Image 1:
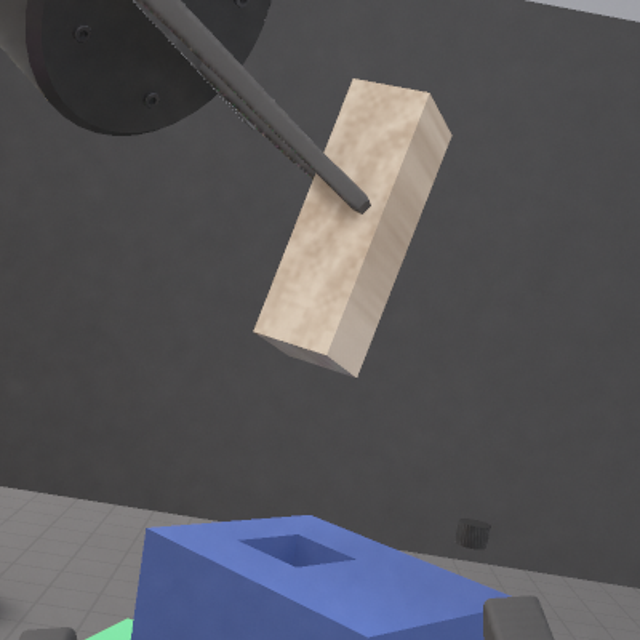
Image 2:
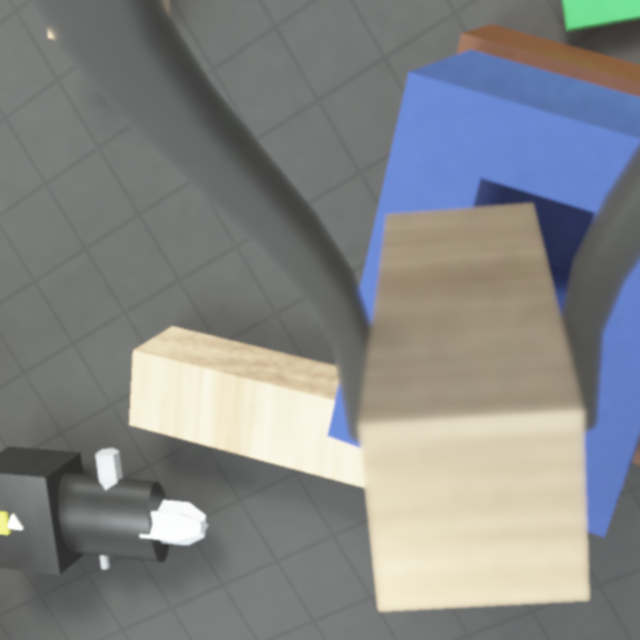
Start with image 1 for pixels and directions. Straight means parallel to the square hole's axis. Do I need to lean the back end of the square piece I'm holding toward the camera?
Yes.
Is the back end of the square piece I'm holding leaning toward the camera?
No.
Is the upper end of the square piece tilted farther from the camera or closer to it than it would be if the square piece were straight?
farther
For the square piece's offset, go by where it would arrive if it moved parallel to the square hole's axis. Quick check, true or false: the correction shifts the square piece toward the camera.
True
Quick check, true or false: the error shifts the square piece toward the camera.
False
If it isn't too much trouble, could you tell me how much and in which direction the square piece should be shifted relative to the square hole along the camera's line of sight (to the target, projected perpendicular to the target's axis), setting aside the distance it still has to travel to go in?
5.8 mm toward the camera
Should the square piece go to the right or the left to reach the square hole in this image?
The right
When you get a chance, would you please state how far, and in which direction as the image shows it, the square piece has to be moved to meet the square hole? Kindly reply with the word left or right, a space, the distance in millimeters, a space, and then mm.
right 5.7 mm
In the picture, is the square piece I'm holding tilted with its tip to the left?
Yes
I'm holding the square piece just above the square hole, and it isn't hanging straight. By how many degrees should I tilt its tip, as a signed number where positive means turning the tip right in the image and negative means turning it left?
12°
